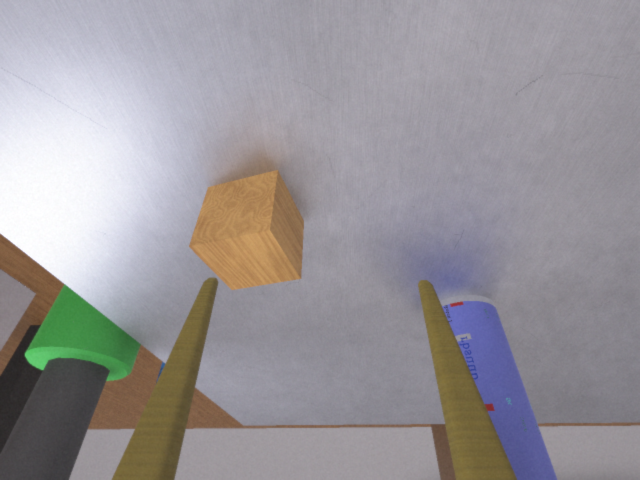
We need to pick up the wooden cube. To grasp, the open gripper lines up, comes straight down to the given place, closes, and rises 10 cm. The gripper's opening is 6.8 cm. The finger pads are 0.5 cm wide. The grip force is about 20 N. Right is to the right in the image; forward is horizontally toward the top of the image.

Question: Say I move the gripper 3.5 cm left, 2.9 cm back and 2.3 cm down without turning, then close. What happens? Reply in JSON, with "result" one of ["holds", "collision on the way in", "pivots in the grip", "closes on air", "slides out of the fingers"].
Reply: {"result": "closes on air"}
